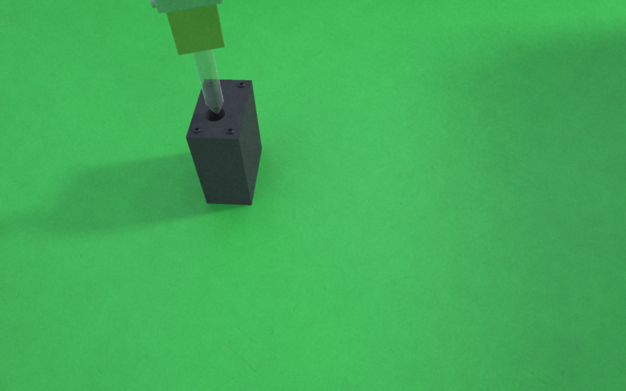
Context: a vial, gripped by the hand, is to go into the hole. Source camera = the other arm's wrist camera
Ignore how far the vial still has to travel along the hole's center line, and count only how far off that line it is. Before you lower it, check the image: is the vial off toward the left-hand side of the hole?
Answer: No
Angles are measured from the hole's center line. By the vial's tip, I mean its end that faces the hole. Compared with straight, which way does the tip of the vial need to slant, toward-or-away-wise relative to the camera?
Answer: Toward the camera
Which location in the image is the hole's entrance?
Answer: [215, 114]
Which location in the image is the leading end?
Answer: [217, 112]
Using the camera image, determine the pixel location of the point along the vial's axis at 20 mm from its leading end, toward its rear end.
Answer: [211, 88]
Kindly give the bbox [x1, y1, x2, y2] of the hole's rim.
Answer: [204, 107, 225, 121]
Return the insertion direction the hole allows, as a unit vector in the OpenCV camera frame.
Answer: [0.03, 0.62, 0.79]
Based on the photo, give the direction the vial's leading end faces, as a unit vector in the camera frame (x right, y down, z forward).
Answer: [-0.01, 0.50, 0.87]
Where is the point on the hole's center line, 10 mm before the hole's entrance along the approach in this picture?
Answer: [211, 101]
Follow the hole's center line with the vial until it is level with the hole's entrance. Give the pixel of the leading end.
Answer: [217, 113]
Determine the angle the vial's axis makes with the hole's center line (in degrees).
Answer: 9
